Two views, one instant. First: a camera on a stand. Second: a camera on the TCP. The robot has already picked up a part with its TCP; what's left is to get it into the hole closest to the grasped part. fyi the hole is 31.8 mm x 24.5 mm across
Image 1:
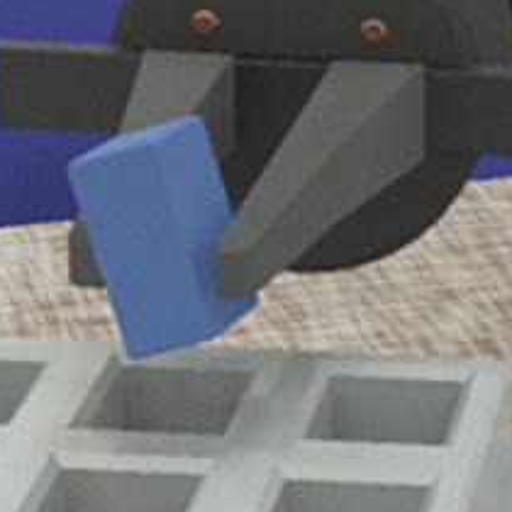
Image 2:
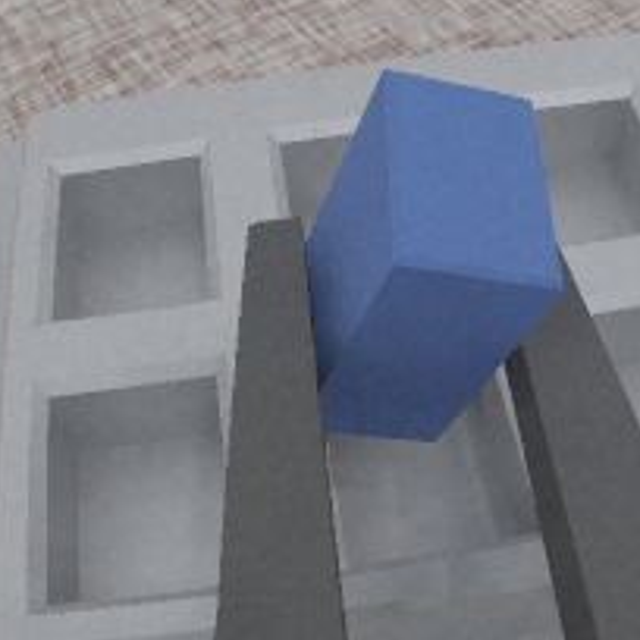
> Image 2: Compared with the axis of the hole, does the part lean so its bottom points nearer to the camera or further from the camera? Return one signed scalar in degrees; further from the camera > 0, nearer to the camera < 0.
6.2
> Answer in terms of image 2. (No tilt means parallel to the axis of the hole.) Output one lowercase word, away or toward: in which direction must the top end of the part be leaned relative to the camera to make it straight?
away
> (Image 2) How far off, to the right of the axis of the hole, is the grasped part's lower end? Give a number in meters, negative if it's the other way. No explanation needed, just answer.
-0.007
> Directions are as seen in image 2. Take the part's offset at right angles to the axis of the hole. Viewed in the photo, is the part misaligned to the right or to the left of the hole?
Left
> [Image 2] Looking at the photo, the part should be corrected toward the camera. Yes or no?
Yes
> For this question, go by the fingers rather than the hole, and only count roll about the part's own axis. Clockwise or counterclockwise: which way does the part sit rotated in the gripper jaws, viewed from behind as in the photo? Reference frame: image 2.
Clockwise
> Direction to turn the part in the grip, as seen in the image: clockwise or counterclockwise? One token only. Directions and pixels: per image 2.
counterclockwise
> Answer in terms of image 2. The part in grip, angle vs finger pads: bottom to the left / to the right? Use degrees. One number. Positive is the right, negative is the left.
-18.7
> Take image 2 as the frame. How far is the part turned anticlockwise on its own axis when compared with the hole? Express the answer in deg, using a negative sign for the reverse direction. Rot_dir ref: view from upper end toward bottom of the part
-6.9
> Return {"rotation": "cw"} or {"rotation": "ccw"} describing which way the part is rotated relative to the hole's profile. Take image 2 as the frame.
{"rotation": "cw"}
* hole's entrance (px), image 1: (169, 392)
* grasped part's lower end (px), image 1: (196, 333)
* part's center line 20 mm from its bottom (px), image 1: (161, 224)
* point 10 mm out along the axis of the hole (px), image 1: (168, 339)
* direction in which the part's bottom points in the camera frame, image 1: [0.29, 0.95, 0.11]
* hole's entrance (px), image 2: (421, 434)
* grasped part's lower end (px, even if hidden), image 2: (363, 349)
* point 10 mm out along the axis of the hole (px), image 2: (421, 393)
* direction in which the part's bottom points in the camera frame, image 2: [-0.33, 0.59, 0.74]
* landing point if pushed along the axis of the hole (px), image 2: (367, 409)
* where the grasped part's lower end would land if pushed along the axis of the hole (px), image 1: (198, 405)
